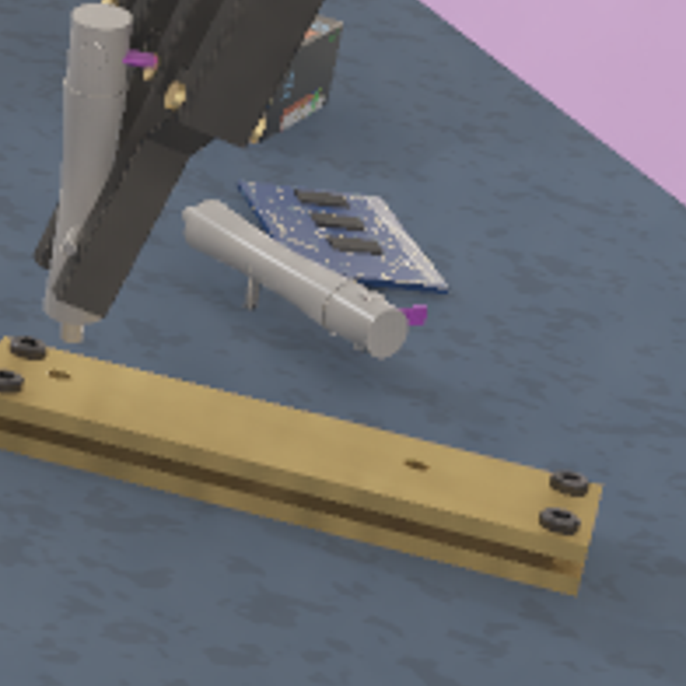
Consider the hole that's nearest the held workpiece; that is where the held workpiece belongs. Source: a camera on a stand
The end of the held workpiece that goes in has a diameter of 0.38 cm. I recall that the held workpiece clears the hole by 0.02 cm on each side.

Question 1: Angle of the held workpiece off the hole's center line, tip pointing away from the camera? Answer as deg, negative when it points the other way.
11
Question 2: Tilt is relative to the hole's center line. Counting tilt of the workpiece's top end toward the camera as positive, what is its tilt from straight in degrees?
11°
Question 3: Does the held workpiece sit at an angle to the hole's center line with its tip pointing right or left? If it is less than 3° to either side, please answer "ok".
right
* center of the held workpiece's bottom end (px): [71, 338]
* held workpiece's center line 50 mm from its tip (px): [95, 80]
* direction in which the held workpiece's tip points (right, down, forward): [-0.06, 0.89, 0.45]
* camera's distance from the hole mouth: 65.6 cm
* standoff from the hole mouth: 6.6 mm
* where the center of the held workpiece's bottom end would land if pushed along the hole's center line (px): [64, 373]
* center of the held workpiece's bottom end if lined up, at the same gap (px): [66, 339]
